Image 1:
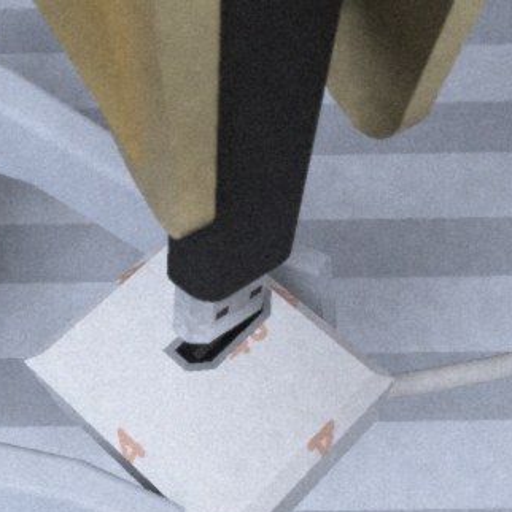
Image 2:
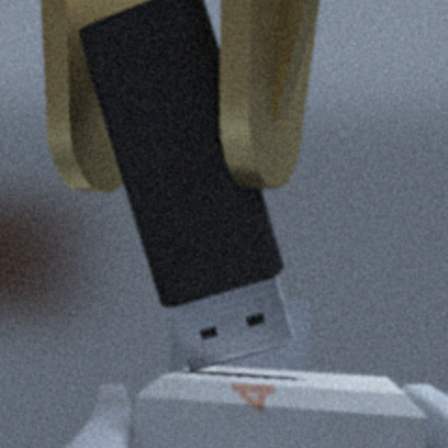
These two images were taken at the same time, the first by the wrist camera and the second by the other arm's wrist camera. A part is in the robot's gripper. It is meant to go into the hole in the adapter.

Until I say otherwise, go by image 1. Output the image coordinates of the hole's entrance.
(224, 326)
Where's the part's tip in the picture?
(223, 317)
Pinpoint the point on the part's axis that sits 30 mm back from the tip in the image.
(251, 100)
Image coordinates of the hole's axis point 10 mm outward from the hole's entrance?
(220, 289)
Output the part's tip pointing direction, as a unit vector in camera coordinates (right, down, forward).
[-0.13, 0.63, 0.76]
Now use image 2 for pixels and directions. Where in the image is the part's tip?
(242, 355)
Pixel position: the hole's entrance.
(241, 375)
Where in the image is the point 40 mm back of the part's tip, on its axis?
(153, 58)
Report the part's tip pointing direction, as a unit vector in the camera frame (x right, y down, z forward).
[0.30, 0.95, 0.08]
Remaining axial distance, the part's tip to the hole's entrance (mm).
2.6 mm
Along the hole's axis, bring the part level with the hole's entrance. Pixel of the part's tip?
(241, 375)
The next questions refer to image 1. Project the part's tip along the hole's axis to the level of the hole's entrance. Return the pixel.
(224, 326)
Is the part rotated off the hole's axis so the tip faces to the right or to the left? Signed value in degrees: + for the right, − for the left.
-10
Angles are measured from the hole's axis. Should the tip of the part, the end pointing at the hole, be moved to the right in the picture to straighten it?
Yes
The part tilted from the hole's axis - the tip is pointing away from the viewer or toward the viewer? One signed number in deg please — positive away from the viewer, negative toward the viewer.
-18
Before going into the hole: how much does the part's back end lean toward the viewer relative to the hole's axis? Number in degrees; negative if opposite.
-18
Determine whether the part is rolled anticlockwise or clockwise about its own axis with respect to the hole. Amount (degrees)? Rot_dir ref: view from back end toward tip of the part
clockwise, 1°
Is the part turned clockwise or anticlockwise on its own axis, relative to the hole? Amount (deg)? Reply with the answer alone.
clockwise, 1°
